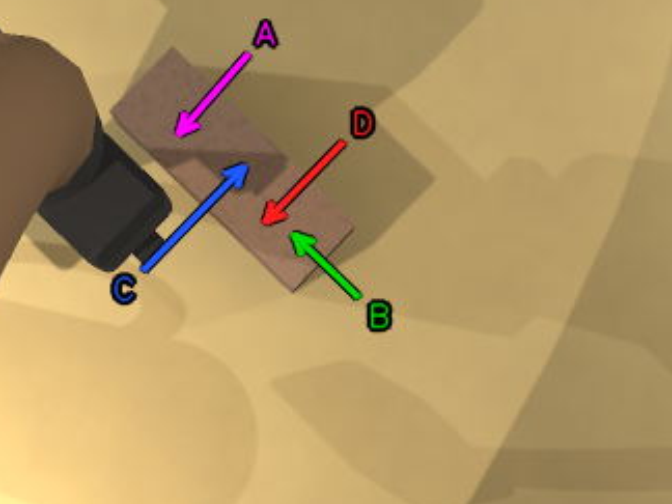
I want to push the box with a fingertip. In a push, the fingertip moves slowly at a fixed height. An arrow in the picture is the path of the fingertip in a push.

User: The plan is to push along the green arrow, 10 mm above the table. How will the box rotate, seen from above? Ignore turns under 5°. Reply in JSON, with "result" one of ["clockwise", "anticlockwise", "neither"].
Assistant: {"result": "neither"}
